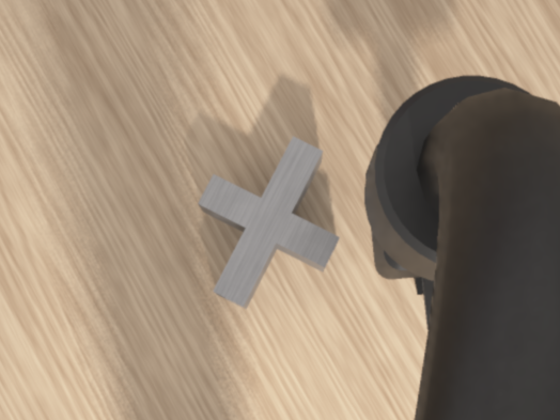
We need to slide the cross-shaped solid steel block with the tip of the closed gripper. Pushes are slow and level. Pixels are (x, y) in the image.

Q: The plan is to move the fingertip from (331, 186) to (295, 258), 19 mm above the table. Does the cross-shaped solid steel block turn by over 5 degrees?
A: Yes.

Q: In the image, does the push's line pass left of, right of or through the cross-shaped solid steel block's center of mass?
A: Right of it

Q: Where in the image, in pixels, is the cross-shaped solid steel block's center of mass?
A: (269, 224)

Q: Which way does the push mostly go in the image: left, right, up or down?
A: down
